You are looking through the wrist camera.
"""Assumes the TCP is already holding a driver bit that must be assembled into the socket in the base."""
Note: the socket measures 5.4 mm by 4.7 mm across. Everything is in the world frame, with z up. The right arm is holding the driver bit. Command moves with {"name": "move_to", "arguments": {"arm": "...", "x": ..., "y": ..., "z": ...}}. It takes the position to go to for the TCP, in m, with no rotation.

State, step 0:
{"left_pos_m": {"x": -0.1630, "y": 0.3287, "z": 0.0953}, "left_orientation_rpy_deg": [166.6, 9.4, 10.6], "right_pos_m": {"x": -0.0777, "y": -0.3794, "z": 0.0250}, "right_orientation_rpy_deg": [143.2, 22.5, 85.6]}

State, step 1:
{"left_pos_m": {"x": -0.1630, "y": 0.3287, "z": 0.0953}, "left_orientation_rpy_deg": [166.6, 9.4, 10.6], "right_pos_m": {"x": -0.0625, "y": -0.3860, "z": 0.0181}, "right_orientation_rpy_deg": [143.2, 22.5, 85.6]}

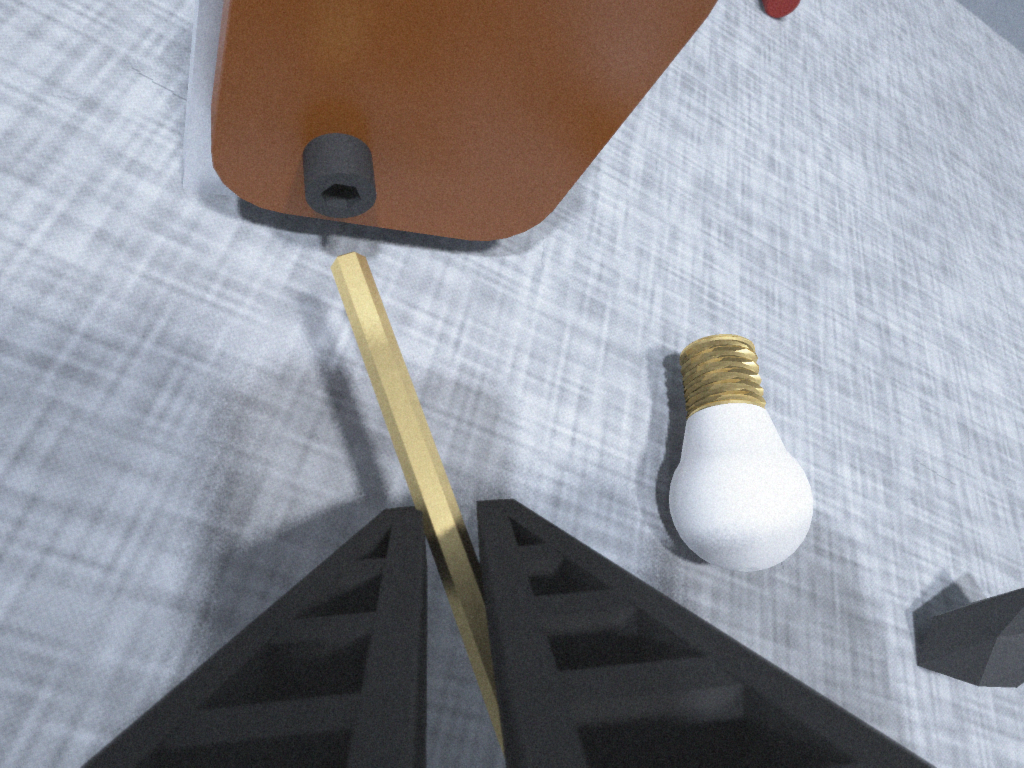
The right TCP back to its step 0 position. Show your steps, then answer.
Now at {"x": -0.0625, "y": -0.3860, "z": 0.0181}
Move by {"x": -0.0152, "y": 0.0066, "z": 0.0069}
x: -0.0625 - 0.0152 = -0.0777
y: -0.3860 + 0.0066 = -0.3794
z: 0.0181 + 0.0069 = 0.0250
Answer: {"name": "move_to", "arguments": {"arm": "right", "x": -0.0777, "y": -0.3794, "z": 0.0250}}
